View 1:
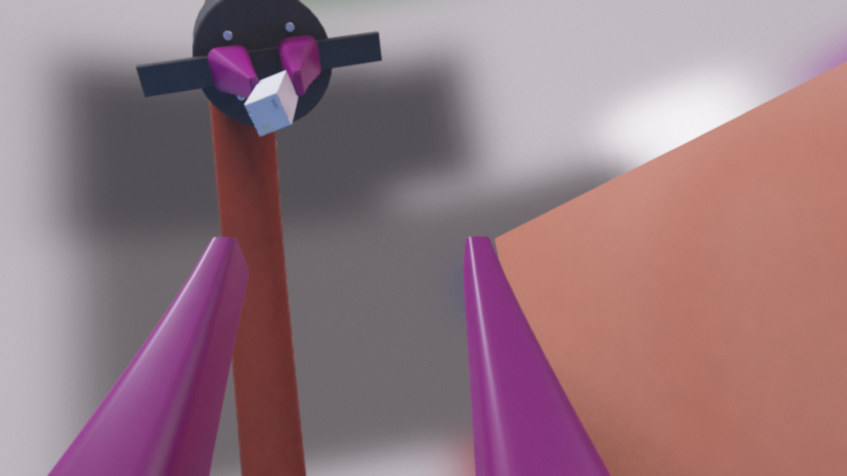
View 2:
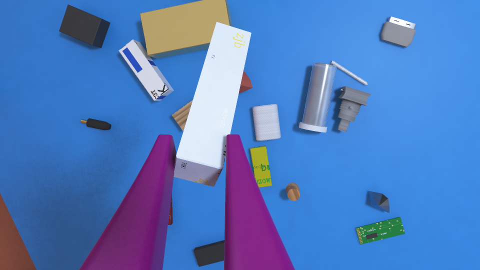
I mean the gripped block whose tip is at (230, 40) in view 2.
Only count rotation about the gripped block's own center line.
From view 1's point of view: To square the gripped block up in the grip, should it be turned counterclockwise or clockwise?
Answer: Clockwise
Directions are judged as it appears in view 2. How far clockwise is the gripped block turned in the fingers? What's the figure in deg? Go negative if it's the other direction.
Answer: 14
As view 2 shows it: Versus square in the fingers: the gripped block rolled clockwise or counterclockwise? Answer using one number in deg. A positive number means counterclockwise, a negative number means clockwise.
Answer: -14
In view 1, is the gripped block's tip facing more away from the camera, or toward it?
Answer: Toward
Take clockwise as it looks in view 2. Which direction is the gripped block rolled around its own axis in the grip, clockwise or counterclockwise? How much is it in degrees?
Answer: Clockwise, 14 degrees
